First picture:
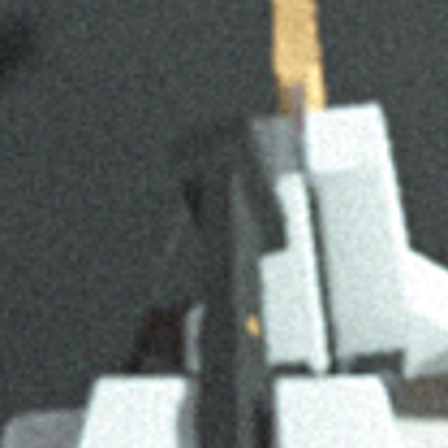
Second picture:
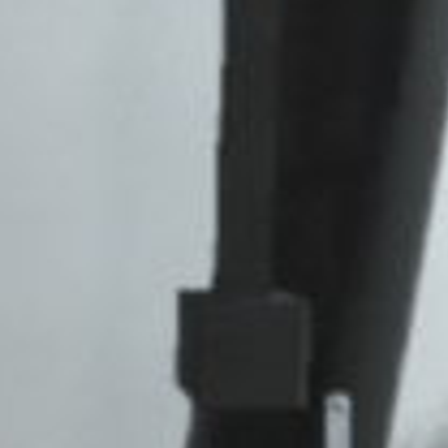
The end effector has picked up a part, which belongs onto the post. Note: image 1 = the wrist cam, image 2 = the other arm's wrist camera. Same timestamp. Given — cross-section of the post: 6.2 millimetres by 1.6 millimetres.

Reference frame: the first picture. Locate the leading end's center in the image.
[231, 176]

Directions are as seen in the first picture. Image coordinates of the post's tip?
[304, 161]

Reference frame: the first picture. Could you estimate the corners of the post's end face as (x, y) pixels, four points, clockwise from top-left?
[293, 135], [308, 133], [314, 186], [299, 188]

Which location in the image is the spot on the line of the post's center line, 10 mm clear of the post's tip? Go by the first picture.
[306, 200]

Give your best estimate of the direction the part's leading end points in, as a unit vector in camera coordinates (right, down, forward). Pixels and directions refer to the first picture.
[-0.02, -0.35, 0.94]

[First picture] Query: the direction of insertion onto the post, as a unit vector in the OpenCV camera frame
[0.01, -0.37, 0.93]

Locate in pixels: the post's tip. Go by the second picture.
[338, 400]

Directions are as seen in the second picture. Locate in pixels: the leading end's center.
[236, 396]

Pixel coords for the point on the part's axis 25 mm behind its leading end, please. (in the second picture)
[247, 79]

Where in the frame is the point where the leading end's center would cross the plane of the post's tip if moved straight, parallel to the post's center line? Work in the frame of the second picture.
[236, 401]

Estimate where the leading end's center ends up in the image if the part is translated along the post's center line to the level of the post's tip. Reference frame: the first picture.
[231, 175]

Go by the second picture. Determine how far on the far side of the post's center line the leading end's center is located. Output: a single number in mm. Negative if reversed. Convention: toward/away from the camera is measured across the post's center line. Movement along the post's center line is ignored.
-0.5

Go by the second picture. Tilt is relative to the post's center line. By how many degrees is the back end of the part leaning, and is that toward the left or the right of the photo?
2°, toward the right.

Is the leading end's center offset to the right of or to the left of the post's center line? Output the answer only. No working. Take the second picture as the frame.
left

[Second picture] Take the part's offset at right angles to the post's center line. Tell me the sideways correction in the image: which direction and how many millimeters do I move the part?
Right, 8.0 mm

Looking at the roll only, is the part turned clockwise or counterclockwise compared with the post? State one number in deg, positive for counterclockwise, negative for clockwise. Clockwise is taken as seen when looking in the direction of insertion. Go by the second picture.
+12

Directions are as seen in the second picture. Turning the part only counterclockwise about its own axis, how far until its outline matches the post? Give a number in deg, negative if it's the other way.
-12

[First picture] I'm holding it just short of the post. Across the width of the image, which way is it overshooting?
To the left.

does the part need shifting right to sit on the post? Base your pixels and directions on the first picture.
yes
